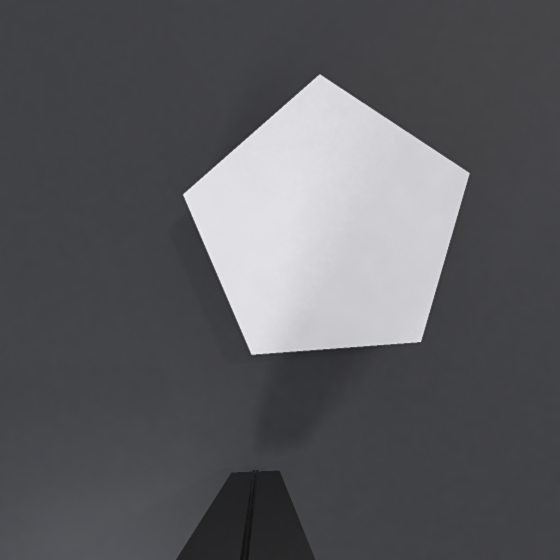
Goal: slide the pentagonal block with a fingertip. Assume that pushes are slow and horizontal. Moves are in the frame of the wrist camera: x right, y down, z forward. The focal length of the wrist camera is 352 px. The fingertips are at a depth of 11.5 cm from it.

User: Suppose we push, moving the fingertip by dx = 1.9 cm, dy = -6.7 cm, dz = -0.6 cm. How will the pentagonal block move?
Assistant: It slides along with almost no turn.
